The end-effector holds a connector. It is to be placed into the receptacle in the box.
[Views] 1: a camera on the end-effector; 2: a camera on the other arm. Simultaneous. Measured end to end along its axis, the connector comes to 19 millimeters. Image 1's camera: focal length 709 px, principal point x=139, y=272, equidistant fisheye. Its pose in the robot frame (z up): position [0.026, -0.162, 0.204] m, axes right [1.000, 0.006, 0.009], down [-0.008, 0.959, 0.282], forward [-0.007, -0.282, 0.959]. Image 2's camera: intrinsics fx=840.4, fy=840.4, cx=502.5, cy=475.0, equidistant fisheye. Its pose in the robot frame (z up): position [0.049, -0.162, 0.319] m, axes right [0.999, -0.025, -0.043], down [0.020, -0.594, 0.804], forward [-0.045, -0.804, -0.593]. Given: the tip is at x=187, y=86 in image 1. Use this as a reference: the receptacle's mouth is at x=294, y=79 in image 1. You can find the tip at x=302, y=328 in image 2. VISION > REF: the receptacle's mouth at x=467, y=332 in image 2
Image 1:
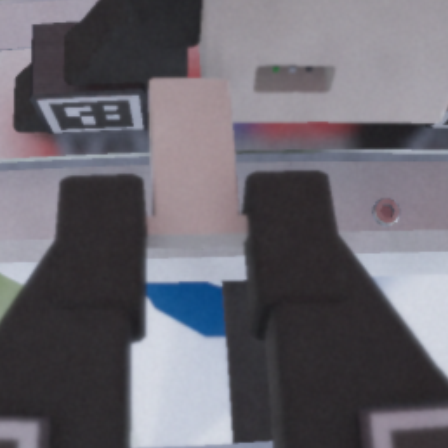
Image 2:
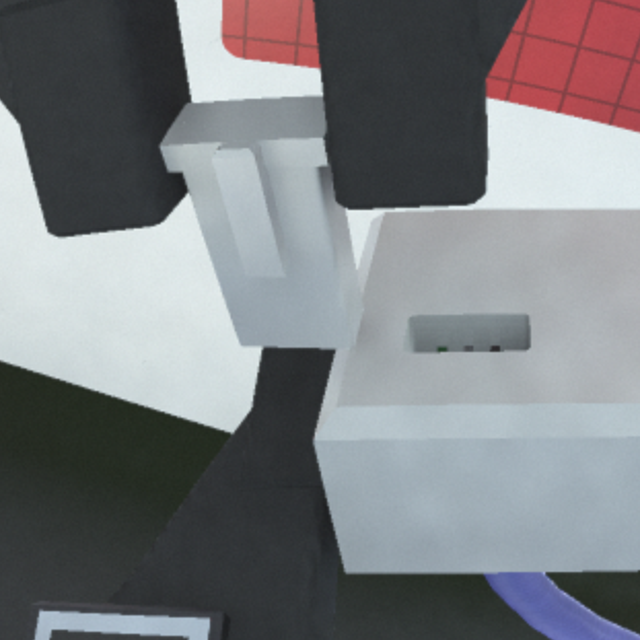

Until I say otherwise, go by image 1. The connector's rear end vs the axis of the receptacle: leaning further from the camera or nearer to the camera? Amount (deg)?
Further, 10.7°
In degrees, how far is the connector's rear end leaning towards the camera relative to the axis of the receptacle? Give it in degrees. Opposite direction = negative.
-10.7
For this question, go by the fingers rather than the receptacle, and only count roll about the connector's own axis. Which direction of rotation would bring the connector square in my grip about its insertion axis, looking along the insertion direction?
Counterclockwise
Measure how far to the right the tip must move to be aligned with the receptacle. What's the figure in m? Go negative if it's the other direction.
+0.012
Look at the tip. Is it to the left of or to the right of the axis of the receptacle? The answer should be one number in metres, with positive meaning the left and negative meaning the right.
+0.012
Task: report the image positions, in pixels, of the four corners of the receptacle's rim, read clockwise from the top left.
x=256, y=65, x=336, y=65, x=330, y=92, x=253, y=92
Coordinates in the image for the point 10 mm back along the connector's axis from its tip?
x=192, y=166
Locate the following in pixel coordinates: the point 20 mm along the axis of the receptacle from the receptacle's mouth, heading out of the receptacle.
x=317, y=229
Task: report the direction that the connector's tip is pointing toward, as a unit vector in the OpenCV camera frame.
[-0.02, -0.97, 0.25]
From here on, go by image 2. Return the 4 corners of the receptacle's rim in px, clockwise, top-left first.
x=408, y=315, x=529, y=313, x=531, y=351, x=402, y=353
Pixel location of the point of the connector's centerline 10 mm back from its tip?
x=275, y=226
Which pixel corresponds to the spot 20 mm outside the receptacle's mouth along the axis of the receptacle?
x=454, y=74
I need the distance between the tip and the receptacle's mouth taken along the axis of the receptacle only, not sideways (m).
0.001 m
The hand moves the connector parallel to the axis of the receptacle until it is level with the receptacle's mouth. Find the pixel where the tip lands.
x=304, y=337
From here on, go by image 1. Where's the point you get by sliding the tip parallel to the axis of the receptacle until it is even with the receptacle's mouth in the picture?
x=187, y=81
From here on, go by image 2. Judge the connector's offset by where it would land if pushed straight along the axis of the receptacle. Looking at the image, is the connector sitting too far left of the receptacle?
Yes
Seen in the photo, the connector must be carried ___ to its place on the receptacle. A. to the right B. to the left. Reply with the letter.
A
